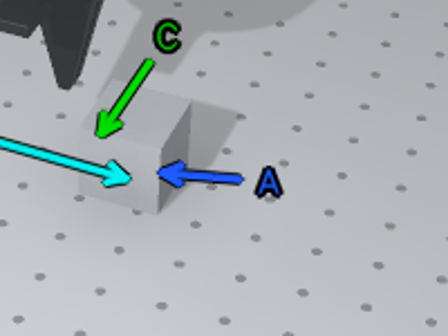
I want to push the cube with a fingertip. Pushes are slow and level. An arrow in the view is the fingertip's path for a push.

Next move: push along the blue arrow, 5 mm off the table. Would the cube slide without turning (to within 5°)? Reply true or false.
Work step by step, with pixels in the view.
The push goes from (239, 179) to (162, 173).
In the view, it goes mostly left.
The center of mass is at (134, 146). Projected to the push's height, it's at (133, 170).
The push's line passes through the center of mass.
Pushing left, through the center of mass, slides it with almost no turn.
Answer: true
